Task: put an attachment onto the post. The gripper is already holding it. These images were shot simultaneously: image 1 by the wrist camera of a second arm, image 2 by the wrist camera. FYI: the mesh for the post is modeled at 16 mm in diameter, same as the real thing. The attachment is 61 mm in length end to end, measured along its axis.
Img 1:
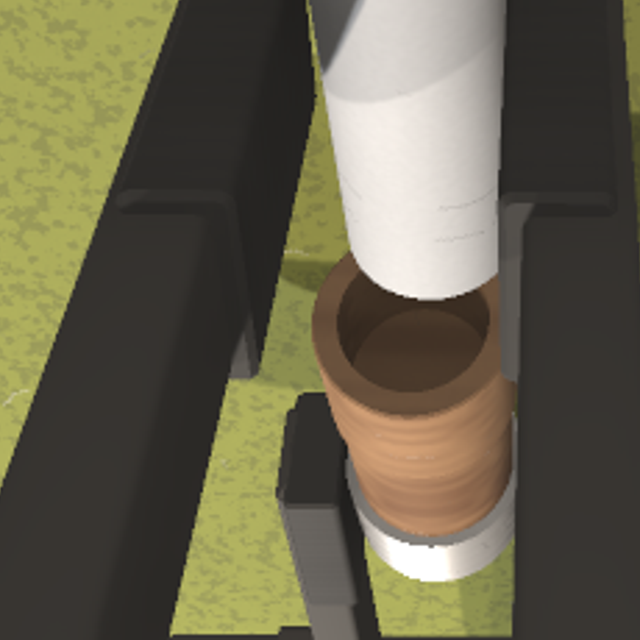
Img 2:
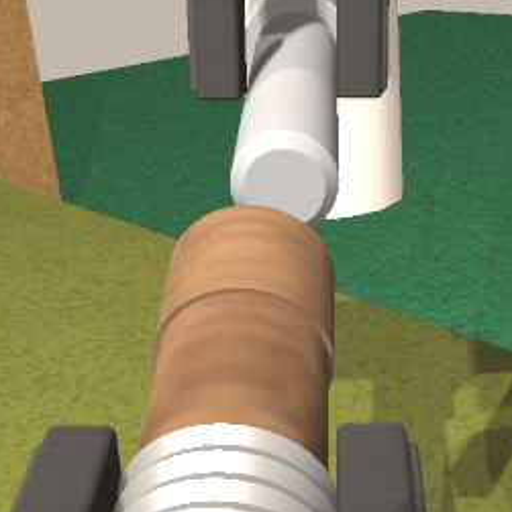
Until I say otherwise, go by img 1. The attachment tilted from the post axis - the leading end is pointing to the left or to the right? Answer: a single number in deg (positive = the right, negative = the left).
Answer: -0.7
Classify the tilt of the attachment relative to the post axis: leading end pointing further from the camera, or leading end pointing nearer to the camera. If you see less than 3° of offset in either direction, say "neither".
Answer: Nearer
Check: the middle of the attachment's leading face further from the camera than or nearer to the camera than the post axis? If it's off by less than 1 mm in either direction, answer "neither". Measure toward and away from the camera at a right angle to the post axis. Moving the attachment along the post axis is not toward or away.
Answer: Further
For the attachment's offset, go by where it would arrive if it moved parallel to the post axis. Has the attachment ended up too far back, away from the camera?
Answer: Yes
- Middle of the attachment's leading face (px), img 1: (413, 318)
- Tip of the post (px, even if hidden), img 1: (434, 236)
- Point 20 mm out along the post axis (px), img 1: (444, 343)
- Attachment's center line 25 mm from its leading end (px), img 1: (426, 404)
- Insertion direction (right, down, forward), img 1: [-0.01, -0.68, -0.73]
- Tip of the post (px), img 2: (284, 189)
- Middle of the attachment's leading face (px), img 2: (252, 277)
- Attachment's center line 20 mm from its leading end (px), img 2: (242, 370)
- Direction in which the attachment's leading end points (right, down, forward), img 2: [0.02, -0.68, 0.73]
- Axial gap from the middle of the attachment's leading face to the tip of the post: 21.2 mm
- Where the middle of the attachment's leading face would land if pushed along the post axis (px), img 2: (260, 212)
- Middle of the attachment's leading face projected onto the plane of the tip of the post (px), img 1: (399, 204)
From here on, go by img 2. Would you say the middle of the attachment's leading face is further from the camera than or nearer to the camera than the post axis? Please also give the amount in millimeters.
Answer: Further, 4.1 mm
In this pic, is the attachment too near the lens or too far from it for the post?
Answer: Too far
